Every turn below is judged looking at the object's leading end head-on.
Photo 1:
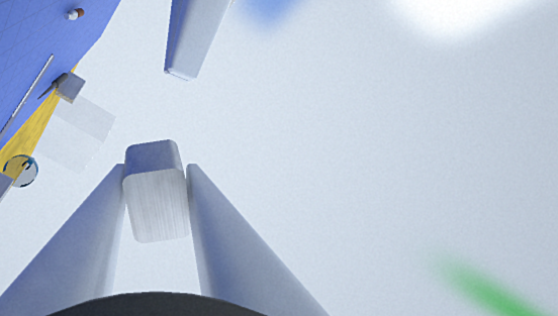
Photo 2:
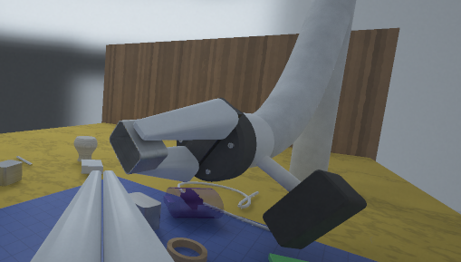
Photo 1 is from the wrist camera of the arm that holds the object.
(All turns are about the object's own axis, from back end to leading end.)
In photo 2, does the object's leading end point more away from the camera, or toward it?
toward
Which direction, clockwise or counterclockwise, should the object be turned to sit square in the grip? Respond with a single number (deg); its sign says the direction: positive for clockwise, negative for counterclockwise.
-8
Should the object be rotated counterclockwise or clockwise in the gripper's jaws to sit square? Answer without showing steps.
counterclockwise
